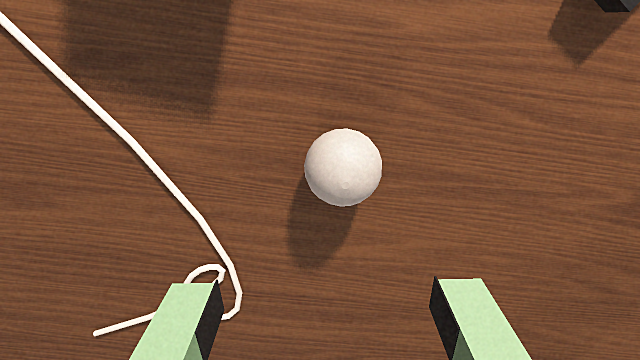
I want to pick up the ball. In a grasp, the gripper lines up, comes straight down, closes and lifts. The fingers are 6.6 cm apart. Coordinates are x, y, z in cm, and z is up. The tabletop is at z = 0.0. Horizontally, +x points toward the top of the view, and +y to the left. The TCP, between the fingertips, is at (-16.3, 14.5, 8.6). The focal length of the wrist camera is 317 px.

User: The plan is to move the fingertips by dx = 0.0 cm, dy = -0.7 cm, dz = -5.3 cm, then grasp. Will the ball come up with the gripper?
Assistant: No

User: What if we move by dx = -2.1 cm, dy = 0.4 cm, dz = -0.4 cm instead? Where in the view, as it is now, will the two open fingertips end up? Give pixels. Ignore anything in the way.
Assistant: (221, 329) and (407, 326)

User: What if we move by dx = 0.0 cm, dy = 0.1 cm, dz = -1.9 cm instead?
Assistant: (232, 254) and (411, 251)

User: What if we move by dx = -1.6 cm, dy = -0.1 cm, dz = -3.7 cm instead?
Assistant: (251, 256) and (400, 254)

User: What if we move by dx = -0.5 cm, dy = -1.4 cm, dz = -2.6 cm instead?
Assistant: (278, 253) and (445, 250)

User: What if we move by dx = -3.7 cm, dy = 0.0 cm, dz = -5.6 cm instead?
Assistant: (260, 264) and (386, 262)
